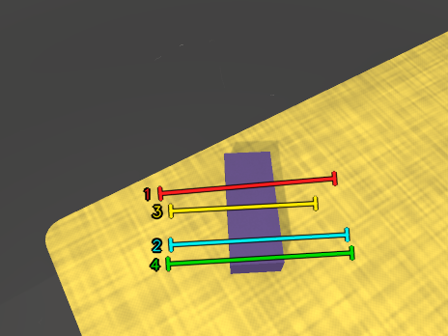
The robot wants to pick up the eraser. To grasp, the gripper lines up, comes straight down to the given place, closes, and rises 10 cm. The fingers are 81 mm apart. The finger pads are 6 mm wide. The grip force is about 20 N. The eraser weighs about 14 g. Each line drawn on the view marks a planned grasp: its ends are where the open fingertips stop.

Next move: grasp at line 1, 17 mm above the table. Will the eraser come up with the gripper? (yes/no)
no
